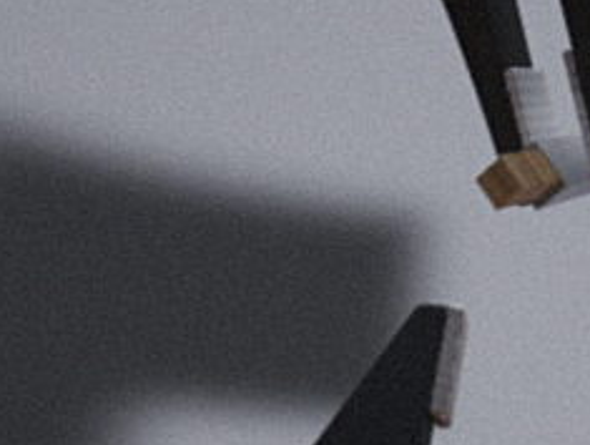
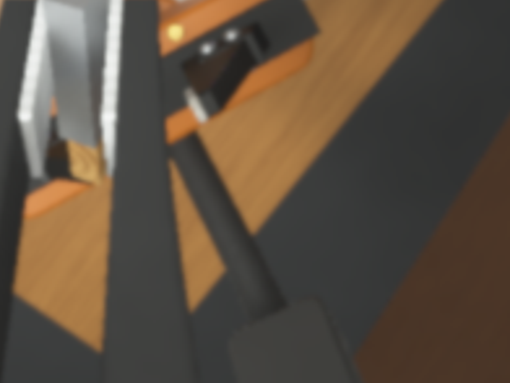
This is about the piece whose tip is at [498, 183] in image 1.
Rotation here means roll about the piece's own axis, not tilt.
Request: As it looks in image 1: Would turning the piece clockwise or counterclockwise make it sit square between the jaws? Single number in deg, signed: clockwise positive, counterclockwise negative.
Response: 23

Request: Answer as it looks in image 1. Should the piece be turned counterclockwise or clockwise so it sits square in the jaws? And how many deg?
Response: clockwise, 23°

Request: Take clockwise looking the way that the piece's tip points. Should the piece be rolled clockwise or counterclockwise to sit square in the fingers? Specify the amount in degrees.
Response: counterclockwise, 23°

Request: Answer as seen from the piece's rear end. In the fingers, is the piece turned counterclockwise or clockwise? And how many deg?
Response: clockwise, 23°
